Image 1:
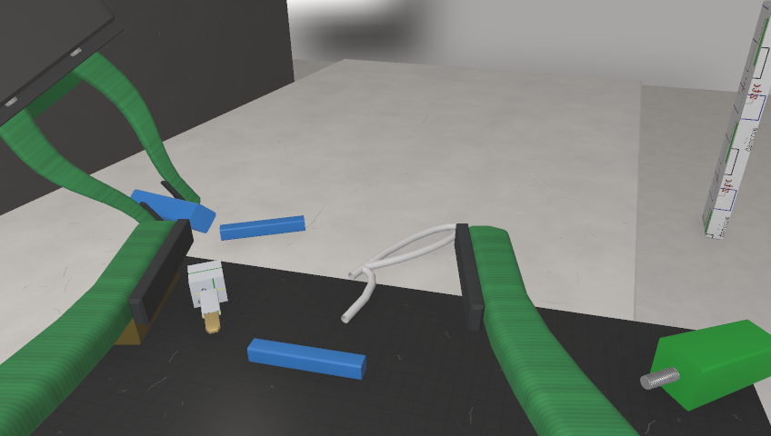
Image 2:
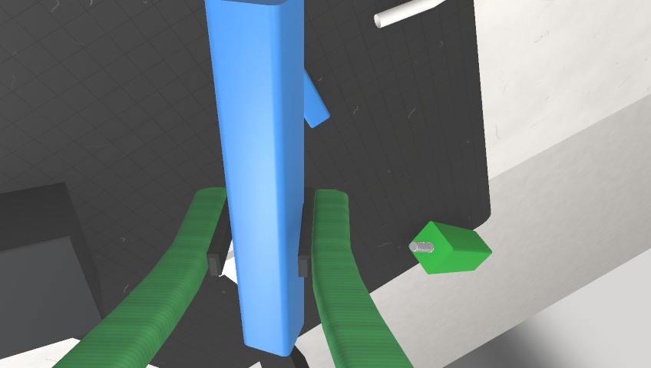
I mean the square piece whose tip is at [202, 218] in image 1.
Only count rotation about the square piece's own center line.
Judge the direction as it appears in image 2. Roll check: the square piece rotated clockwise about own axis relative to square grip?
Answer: Yes

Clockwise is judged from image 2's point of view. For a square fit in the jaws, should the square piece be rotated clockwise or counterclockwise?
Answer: Counterclockwise

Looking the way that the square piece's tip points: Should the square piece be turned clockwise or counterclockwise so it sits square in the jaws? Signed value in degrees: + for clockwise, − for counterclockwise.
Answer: -16.8
